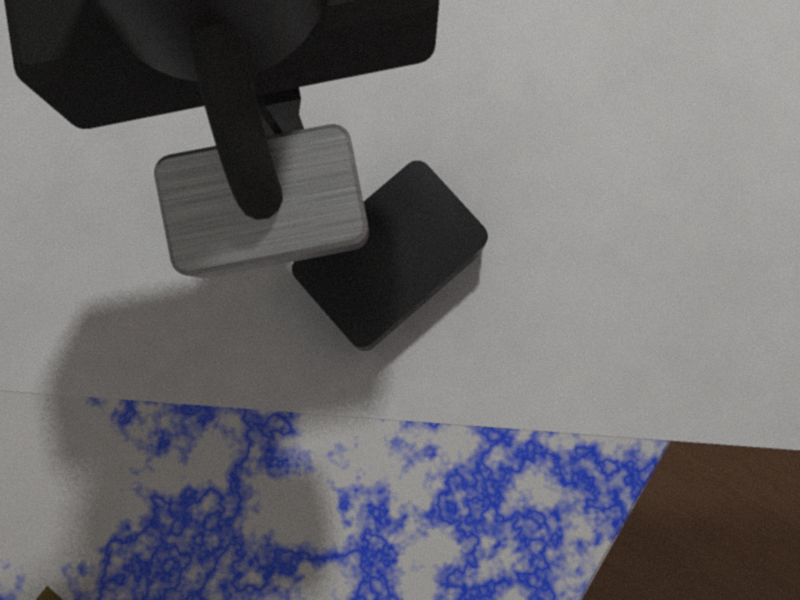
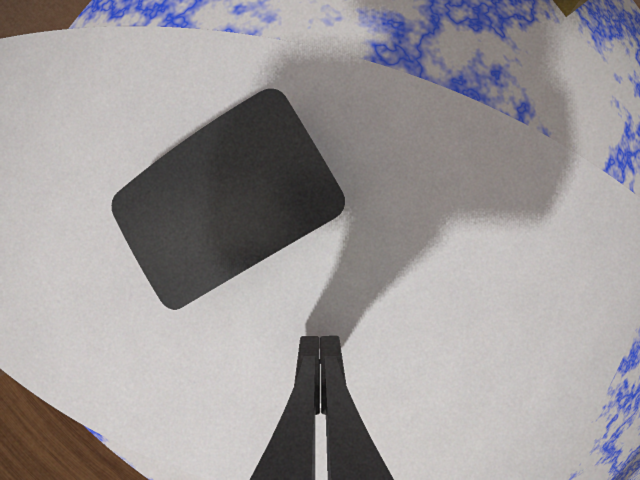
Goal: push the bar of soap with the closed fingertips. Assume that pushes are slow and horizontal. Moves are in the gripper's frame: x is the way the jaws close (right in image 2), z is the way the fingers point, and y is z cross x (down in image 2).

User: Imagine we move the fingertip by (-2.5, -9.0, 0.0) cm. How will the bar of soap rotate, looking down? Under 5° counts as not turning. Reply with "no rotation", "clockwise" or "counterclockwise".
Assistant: counterclockwise

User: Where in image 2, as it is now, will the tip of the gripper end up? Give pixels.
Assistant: (256, 145)

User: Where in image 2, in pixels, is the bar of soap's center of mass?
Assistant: (224, 202)

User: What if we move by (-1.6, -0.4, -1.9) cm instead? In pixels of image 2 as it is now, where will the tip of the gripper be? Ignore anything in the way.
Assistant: (279, 362)

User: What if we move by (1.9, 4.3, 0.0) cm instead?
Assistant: (358, 419)
